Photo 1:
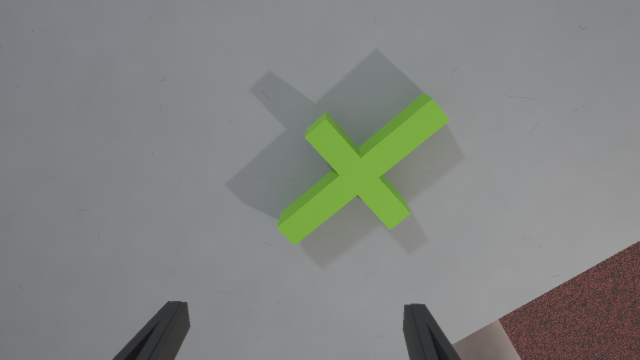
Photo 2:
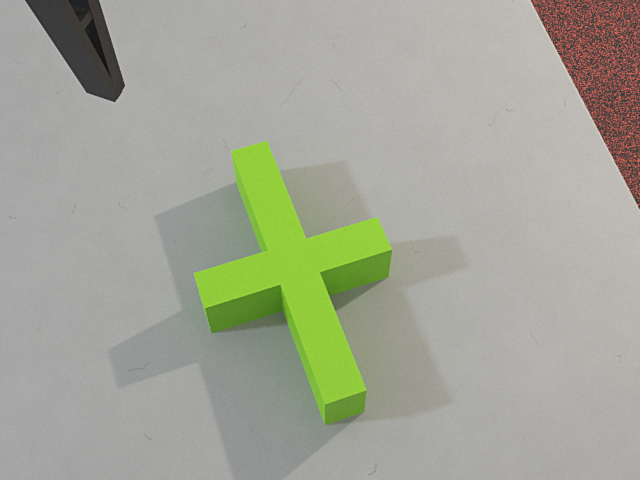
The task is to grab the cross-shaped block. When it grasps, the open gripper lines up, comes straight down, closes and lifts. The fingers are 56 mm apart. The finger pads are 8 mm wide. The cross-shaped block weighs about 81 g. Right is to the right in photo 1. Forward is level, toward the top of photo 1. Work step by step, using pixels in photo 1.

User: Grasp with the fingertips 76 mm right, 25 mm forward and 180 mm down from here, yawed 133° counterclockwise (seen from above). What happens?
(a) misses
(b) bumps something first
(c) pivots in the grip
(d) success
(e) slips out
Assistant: Open fingertips: [410, 73] and [465, 138]
Their height above the table: 16 mm
Way in: clear.
The fingers overlap it by 10 mm from their tips.
Width at the pads: 17 mm
Once gripped, the pads press on it head-on.
Weight: about 81 g
Center of mass: [358, 170], 65 mm horizontally from the middle of where it's gripped
The pads can hold that.
Answer: d
